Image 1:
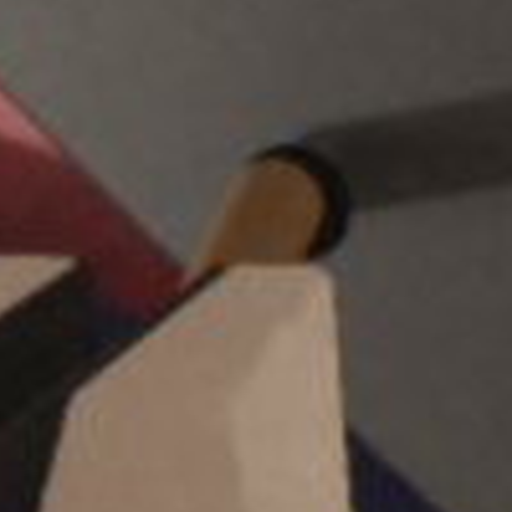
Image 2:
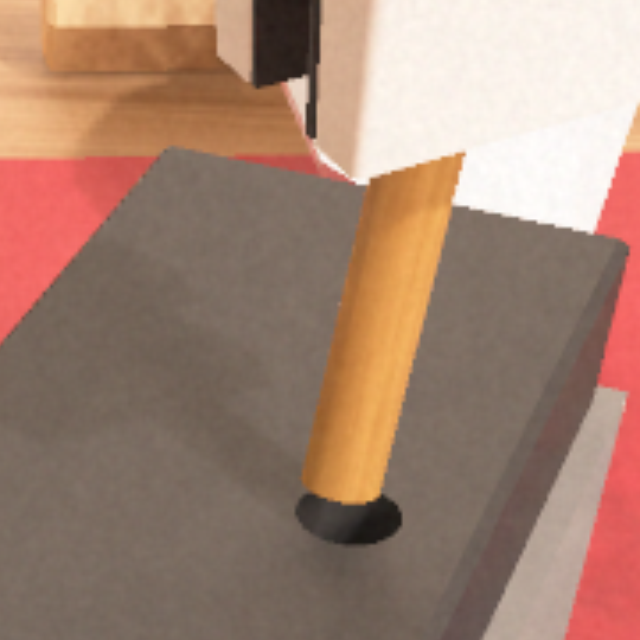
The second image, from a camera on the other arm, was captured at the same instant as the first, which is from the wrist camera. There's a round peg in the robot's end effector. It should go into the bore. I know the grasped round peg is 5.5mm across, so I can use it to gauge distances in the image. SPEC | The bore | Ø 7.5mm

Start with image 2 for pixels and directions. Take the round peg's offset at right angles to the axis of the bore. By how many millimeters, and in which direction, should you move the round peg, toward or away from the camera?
0.6 mm away from the camera
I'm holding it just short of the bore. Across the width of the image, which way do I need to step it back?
To the right.
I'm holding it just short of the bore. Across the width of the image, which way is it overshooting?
To the left.
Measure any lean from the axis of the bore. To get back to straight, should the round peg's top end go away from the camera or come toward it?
Toward
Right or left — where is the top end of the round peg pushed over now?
It is pushed over to the right.
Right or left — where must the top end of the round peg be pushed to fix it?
It must be pushed to the left.
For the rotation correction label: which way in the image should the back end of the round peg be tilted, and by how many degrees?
Left, 5°
